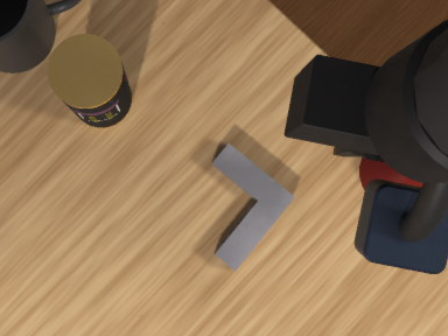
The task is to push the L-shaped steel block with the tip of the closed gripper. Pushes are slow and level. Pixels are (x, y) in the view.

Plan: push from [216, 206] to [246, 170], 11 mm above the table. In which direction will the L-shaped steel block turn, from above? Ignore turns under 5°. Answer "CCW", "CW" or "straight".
CW
